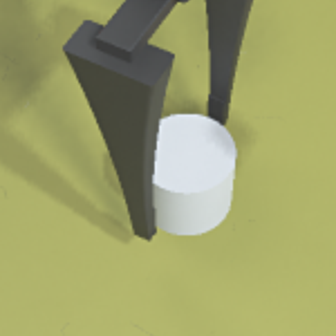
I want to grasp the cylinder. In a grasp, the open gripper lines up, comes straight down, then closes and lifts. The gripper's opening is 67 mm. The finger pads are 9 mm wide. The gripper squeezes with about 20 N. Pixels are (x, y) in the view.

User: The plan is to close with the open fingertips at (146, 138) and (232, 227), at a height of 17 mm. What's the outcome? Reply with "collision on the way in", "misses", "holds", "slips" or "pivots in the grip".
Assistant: holds
